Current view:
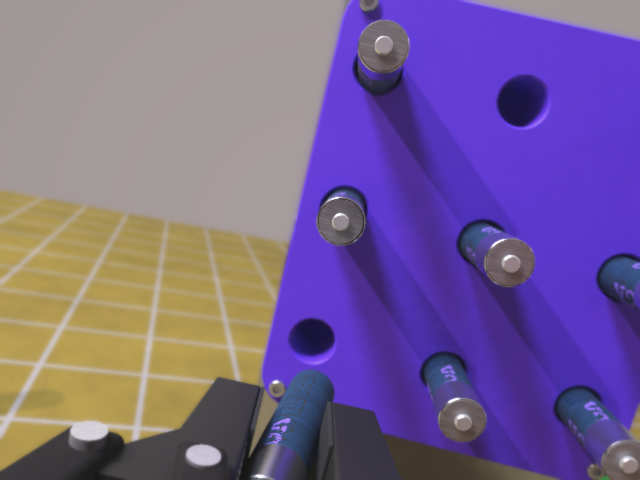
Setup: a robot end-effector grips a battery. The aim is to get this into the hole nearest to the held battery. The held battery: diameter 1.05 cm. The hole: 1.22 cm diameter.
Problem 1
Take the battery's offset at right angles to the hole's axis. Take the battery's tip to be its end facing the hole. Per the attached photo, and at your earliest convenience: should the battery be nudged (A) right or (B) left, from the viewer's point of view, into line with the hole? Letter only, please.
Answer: B
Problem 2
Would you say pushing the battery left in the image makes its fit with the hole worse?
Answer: No
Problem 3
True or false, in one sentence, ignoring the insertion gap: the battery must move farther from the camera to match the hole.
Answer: False, it must not move farther from the camera.
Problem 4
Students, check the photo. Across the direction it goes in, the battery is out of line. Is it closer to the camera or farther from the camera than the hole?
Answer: Farther
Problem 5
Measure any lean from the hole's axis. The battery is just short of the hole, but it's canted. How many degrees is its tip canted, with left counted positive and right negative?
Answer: -5°
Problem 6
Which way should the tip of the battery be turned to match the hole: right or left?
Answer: Left
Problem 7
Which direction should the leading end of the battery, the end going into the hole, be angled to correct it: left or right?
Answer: left
